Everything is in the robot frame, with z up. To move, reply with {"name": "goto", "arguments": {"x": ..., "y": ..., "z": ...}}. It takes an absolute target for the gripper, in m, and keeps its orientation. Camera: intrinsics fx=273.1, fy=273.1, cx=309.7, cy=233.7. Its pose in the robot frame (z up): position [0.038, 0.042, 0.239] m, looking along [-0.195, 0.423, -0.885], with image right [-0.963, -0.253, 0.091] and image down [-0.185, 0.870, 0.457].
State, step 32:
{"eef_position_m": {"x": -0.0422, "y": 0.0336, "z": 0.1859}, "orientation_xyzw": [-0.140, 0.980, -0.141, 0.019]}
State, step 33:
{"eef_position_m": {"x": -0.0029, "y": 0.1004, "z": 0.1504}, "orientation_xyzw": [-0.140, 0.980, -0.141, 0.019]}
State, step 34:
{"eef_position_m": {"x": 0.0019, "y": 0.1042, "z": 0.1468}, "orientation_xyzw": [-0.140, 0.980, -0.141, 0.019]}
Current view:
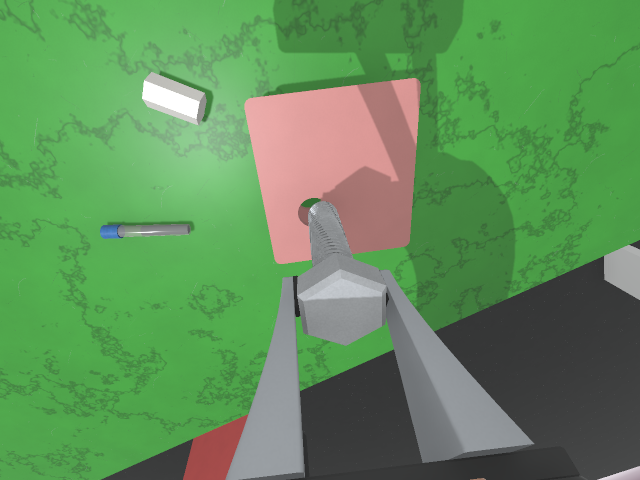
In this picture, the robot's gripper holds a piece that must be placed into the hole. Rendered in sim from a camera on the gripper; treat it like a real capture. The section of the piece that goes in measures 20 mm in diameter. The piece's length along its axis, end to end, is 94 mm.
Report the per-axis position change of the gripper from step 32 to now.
{"x": 0.0441, "y": 0.0706, "z": -0.0391}
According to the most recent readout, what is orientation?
[-0.140, 0.980, -0.141, 0.019]
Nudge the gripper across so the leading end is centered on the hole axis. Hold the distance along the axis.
{"name": "goto", "arguments": {"x": 0.0073, "y": 0.1057, "z": 0.1468}}
